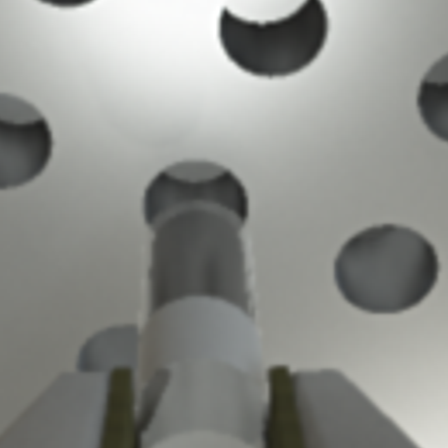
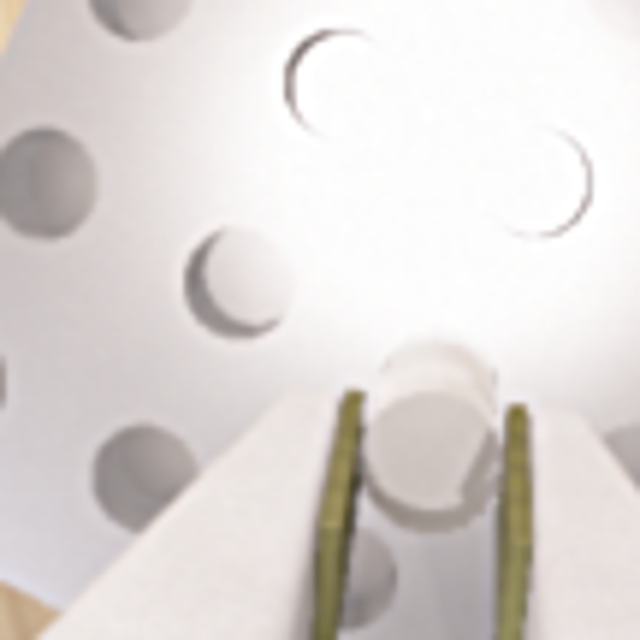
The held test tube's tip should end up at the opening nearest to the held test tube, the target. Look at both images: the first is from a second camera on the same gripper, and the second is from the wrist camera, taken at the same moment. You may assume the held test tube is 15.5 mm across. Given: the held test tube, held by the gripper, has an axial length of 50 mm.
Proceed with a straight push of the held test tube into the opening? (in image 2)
Yes. It's lined up and straight, so slide it straight in.
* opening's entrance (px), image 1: (195, 206)
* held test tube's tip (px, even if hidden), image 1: (197, 243)
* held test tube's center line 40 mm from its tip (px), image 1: (201, 428)
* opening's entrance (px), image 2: (438, 383)
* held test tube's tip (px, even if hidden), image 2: (436, 395)
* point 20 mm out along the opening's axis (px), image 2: (437, 404)
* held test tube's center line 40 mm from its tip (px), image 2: (432, 446)
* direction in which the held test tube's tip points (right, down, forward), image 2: [-0.06, -0.05, 1.00]
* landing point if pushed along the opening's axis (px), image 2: (437, 384)
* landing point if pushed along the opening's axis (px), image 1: (196, 206)
